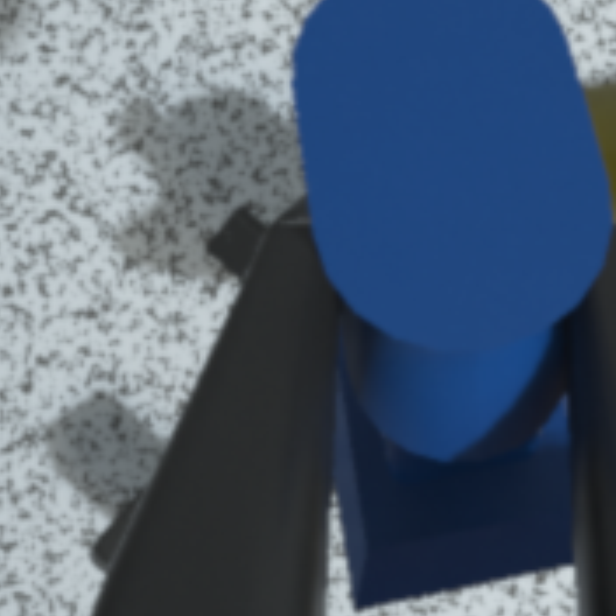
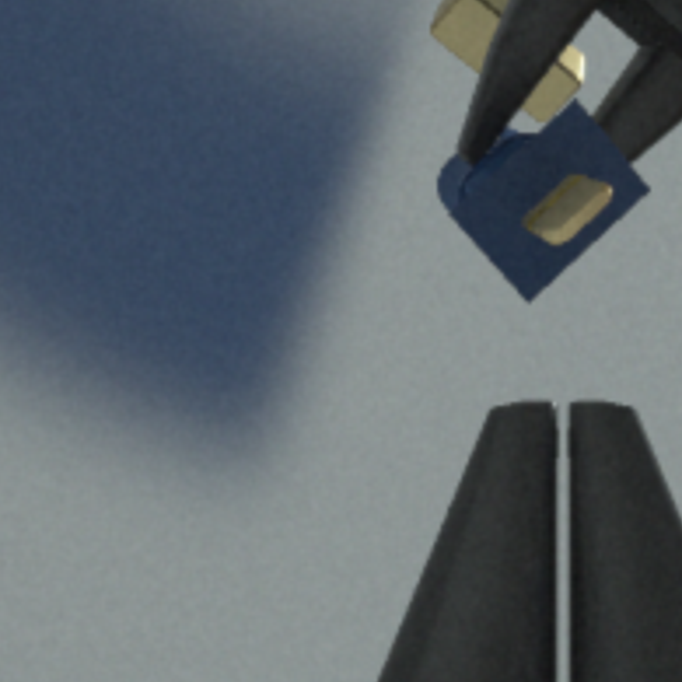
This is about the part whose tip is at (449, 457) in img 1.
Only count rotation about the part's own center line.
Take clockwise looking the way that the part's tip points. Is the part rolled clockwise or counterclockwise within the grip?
Counterclockwise
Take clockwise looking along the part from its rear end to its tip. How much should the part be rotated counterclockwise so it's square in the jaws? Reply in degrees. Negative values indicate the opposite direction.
-11.1
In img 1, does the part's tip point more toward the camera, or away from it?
Away
